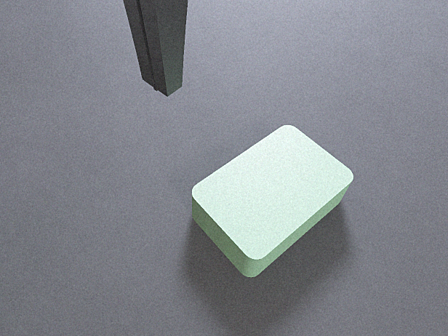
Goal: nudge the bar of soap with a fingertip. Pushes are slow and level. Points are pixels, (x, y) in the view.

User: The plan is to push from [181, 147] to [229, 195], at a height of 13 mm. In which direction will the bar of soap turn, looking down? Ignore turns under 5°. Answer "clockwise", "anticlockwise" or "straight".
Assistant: anticlockwise
